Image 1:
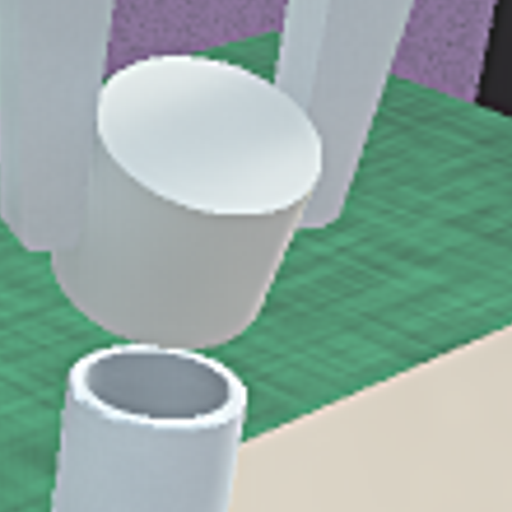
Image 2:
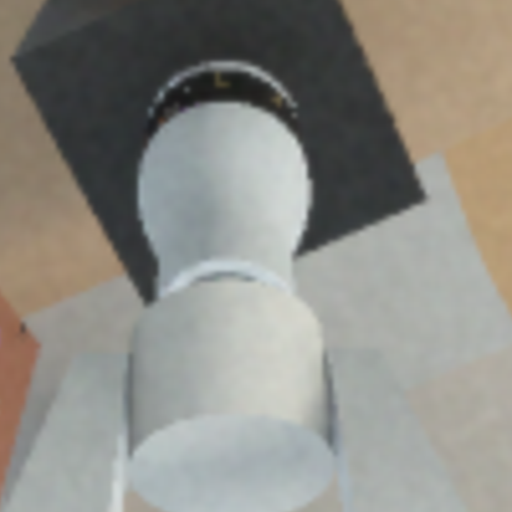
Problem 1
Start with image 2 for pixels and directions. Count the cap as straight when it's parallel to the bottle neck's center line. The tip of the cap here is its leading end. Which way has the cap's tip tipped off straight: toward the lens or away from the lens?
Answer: Toward the lens, by 21°.
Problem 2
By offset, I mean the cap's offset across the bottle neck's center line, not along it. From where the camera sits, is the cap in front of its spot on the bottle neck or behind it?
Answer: in front
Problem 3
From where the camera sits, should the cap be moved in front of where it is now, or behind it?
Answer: behind
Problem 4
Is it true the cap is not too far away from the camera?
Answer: Yes
